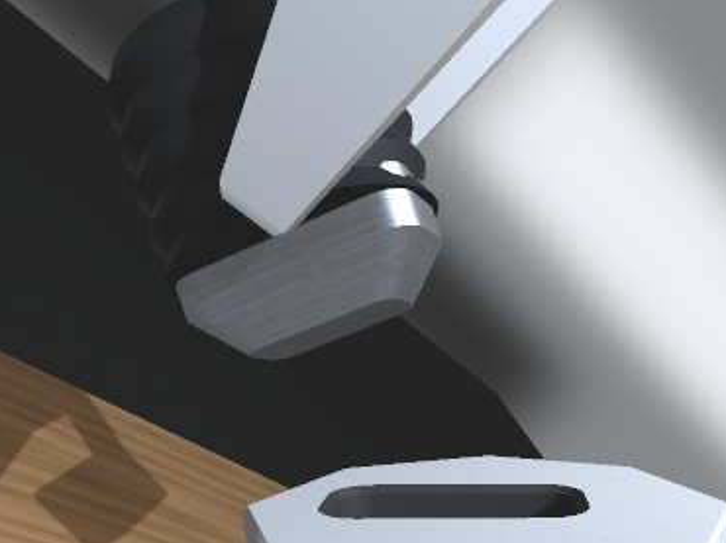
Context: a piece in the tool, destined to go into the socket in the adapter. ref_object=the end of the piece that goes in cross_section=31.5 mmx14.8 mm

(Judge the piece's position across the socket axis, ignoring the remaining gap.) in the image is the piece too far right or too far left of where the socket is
too far left

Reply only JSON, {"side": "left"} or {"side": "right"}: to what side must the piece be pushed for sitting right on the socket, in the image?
{"side": "right"}

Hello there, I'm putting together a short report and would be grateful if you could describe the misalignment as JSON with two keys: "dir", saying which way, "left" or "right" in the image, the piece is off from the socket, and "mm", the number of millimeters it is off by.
{"dir": "left", "mm": 14.5}

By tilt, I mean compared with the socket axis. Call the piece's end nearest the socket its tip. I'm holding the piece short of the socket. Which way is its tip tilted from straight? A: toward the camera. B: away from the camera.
A

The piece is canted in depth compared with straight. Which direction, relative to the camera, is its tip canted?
Toward the camera

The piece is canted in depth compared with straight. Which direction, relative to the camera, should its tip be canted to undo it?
Away from the camera

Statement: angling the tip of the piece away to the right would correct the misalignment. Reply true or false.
false

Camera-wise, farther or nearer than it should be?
Farther

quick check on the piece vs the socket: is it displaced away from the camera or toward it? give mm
away from the camera, 2.8 mm
